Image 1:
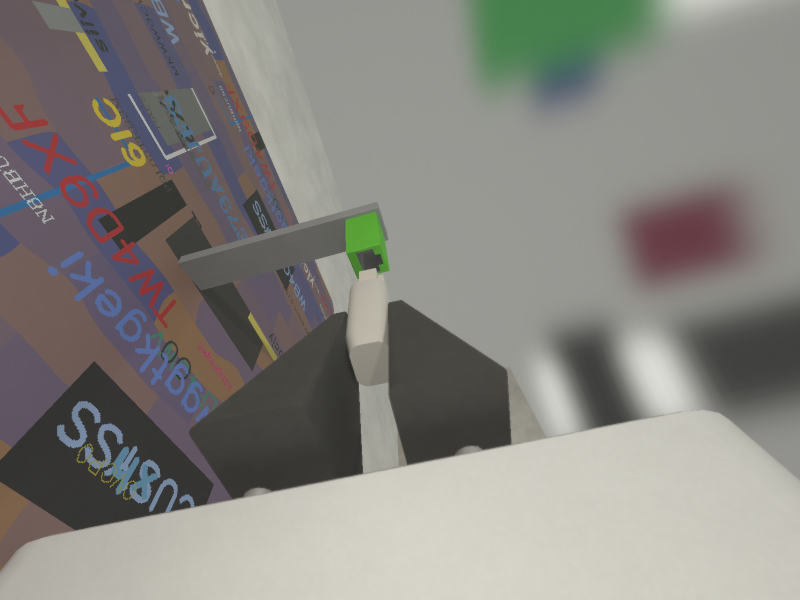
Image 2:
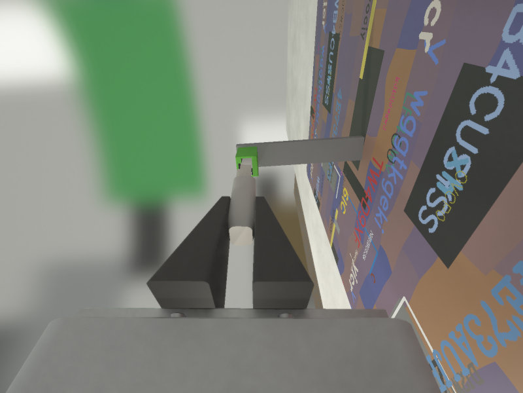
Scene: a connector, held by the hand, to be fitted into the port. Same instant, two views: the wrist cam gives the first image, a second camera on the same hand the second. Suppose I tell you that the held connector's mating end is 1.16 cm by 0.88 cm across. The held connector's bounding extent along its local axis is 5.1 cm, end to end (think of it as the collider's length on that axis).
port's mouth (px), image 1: (368, 262)
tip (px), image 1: (370, 282)
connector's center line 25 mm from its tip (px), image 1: (371, 314)
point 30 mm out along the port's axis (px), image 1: (373, 314)
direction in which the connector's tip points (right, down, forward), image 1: [-0.08, -0.47, 0.88]
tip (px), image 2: (246, 172)
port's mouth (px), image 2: (247, 166)
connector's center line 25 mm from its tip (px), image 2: (244, 198)
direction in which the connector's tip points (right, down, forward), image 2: [0.00, -0.67, 0.75]
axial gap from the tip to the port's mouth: 12.2 mm
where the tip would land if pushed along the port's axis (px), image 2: (246, 165)
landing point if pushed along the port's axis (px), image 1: (369, 263)
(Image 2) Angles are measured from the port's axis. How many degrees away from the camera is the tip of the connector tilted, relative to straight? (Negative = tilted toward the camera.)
-16°
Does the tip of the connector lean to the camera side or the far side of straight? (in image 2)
It leans to the camera side, by 16°.
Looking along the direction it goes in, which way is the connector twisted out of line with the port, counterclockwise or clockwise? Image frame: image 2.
It's twisted 4° clockwise out of line.
